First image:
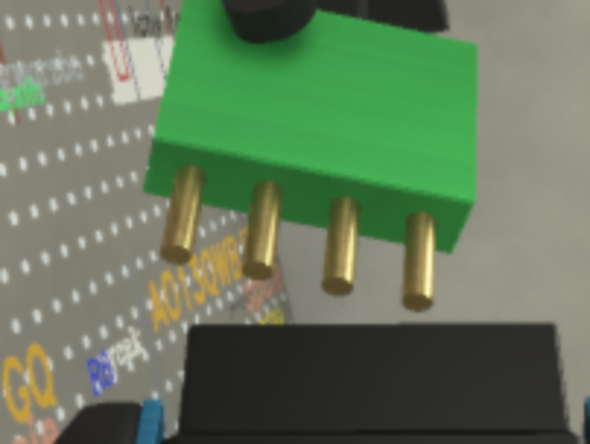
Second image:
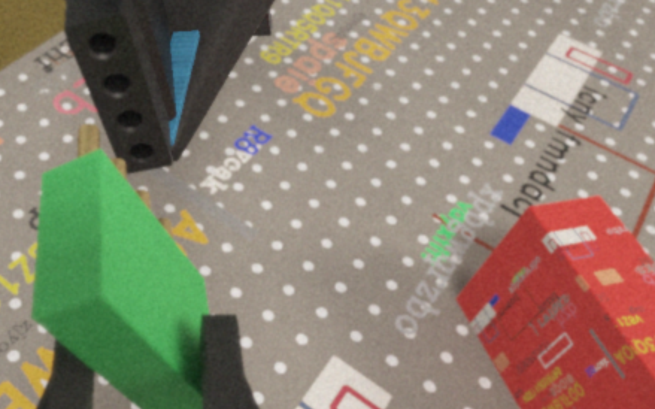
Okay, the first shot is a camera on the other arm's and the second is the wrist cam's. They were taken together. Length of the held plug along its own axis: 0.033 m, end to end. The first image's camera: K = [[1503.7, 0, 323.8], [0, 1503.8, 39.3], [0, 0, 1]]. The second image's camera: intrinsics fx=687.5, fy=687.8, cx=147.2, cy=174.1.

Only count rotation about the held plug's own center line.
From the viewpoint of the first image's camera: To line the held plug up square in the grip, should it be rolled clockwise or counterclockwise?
Counterclockwise

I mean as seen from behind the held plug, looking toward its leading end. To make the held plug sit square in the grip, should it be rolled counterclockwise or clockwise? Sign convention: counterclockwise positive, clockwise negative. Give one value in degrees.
-28

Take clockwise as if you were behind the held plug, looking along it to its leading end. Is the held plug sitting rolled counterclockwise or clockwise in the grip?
Counterclockwise
